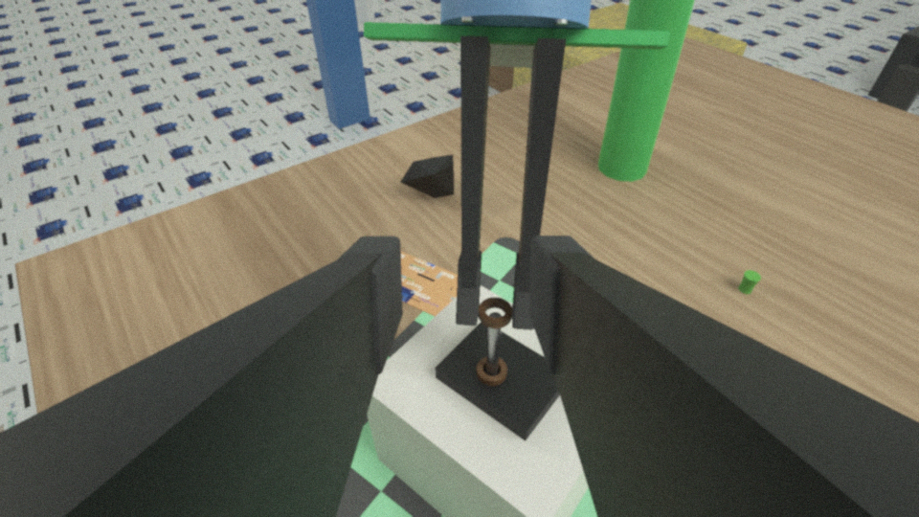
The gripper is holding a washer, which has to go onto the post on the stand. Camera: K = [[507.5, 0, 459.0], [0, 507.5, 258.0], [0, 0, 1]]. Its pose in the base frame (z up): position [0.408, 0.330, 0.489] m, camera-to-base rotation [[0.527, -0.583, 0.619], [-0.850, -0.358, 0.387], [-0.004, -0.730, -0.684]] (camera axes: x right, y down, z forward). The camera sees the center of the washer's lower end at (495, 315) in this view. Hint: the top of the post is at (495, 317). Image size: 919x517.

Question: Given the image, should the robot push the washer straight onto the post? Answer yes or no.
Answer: Yes. It's lined up and straight, so slide it straight on.
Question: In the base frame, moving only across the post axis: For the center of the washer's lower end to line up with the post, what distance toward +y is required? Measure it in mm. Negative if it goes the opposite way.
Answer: 0
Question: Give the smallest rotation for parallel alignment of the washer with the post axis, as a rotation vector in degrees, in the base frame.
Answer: [0, 0, 0]
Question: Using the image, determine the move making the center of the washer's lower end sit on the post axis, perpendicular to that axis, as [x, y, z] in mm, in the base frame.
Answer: [-0.5, -0.5, 0.0]
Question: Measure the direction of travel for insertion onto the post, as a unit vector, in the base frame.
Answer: [0.00, 0.00, -1.00]
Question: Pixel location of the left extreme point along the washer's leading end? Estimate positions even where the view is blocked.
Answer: (478, 314)
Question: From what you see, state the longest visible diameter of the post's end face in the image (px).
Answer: 13
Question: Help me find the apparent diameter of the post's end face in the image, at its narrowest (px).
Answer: 10
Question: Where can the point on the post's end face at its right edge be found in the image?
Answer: (502, 317)
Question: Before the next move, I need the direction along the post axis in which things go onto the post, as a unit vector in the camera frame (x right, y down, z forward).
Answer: [0.00, 0.73, 0.68]
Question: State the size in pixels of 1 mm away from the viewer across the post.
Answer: 1.6
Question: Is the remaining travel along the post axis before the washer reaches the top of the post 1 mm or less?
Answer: yes
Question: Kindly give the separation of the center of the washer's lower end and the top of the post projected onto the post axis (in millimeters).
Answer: 0
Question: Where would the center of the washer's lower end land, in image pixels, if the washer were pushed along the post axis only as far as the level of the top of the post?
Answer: (495, 316)
